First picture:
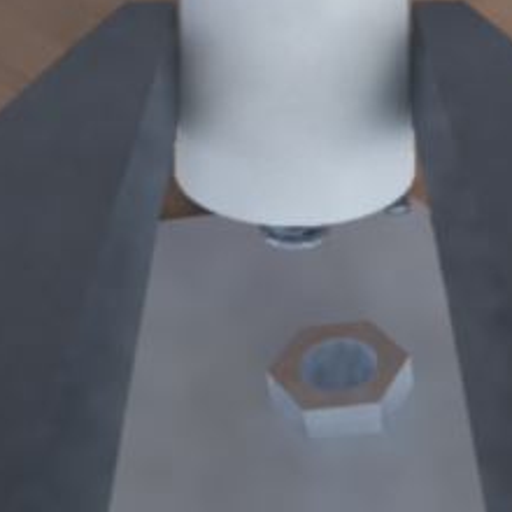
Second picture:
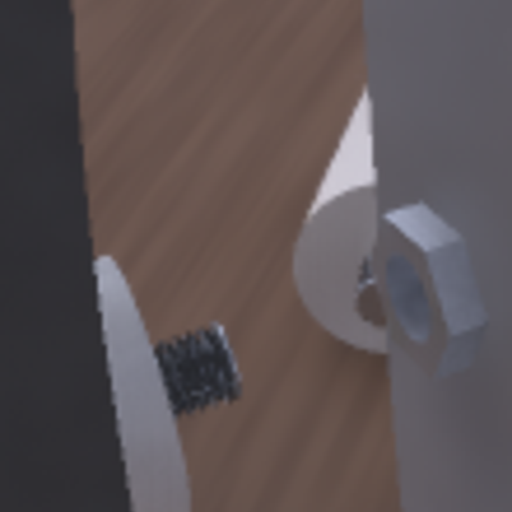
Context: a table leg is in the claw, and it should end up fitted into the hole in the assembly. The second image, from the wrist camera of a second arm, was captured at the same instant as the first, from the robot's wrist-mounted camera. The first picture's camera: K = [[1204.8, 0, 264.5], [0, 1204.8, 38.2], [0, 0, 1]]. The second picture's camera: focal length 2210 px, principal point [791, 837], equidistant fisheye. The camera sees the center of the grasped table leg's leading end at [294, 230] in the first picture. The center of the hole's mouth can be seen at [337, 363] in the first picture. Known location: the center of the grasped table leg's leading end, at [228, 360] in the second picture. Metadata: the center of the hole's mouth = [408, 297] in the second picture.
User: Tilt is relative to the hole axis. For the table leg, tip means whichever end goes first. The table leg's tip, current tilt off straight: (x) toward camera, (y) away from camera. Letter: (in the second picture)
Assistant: x

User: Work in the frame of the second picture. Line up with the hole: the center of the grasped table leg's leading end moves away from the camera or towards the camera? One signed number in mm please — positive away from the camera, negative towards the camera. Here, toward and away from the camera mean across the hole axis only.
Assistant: 3.7
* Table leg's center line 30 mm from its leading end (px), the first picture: [293, 27]
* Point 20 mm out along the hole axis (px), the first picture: [321, 251]
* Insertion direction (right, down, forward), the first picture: [0.14, 0.90, 0.41]
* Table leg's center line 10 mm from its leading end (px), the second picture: [147, 387]
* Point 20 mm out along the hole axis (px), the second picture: [260, 349]
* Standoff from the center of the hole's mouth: 25.3 mm
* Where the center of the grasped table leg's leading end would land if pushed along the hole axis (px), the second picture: [419, 294]
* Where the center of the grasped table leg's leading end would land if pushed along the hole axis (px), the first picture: [317, 375]

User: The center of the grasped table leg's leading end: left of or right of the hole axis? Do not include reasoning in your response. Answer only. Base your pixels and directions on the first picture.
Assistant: Left
